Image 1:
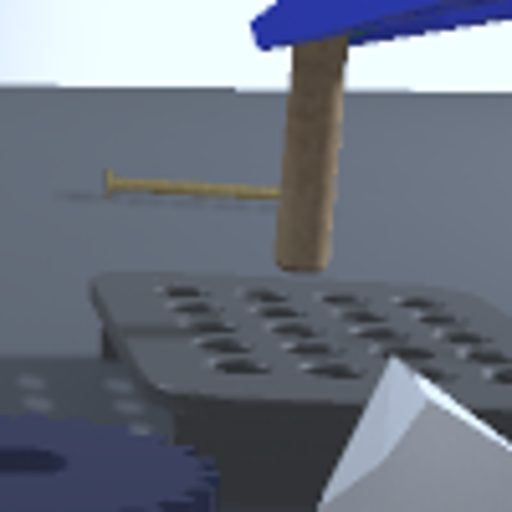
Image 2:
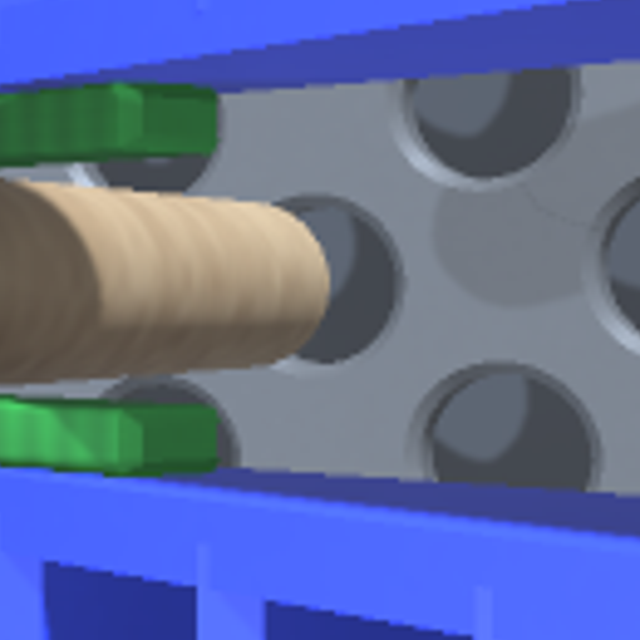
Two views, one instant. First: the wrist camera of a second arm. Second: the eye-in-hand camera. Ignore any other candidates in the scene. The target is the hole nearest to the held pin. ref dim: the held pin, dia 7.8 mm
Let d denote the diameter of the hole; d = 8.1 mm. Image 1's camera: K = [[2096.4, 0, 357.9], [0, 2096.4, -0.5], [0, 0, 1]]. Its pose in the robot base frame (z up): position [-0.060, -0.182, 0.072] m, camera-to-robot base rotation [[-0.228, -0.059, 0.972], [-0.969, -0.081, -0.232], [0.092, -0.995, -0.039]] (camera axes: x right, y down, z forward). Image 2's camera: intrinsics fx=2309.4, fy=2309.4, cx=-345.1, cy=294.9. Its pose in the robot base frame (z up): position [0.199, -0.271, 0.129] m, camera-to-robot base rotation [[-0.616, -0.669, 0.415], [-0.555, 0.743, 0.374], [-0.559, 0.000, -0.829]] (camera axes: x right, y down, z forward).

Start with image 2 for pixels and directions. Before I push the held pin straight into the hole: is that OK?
Yes. It's lined up and straight, so guide it straight in.
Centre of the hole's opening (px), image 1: (294, 329)
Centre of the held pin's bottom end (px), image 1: (300, 270)
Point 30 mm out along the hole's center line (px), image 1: (314, 119)
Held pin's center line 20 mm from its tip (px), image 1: (312, 130)
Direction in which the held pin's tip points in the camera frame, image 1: [-0.09, 1.00, 0.04]
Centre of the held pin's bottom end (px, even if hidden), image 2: (254, 285)
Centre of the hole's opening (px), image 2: (312, 285)
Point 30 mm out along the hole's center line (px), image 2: (69, 283)
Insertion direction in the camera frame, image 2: [0.56, 0.00, 0.83]
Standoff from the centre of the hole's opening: 8.4 mm
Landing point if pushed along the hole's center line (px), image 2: (312, 285)
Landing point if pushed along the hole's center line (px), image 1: (294, 329)
